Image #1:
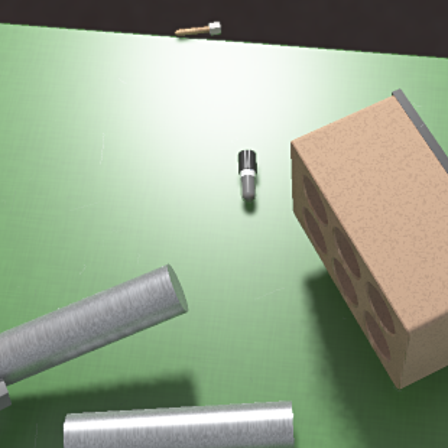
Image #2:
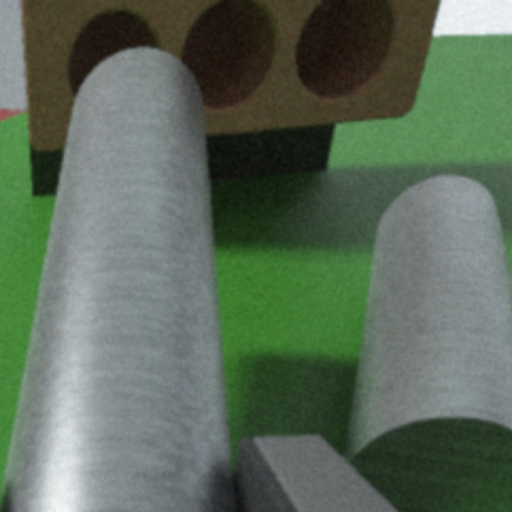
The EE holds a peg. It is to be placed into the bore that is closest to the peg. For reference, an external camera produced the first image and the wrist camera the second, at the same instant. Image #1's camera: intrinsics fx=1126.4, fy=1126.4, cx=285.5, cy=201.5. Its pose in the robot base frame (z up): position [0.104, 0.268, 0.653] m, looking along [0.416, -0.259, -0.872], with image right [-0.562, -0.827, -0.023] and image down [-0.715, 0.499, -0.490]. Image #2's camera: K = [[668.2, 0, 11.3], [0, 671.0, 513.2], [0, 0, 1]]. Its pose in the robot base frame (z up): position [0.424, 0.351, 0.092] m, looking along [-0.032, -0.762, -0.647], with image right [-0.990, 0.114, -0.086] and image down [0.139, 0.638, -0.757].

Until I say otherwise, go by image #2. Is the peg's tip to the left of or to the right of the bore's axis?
Left
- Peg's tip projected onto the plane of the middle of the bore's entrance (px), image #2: (101, 68)
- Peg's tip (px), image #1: (177, 288)
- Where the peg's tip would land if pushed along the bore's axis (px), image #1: (311, 226)
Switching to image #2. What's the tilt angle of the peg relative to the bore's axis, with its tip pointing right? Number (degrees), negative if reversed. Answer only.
7
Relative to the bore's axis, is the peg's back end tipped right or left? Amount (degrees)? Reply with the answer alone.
7° left
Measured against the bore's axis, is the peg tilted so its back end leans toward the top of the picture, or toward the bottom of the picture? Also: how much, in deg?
12° down
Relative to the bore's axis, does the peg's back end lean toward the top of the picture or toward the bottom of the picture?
Down
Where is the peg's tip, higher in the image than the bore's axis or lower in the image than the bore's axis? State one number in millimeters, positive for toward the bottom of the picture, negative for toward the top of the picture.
0.2
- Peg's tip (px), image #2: (136, 122)
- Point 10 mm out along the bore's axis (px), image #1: (299, 238)
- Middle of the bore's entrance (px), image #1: (314, 231)
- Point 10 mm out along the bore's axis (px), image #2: (117, 72)
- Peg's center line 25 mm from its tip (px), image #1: (138, 304)
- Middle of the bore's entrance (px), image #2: (113, 67)
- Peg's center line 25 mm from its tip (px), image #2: (133, 174)
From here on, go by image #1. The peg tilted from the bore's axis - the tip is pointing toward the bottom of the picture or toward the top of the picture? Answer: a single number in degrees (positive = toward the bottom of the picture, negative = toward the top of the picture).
3
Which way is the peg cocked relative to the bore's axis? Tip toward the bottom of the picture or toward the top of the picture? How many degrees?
3° down
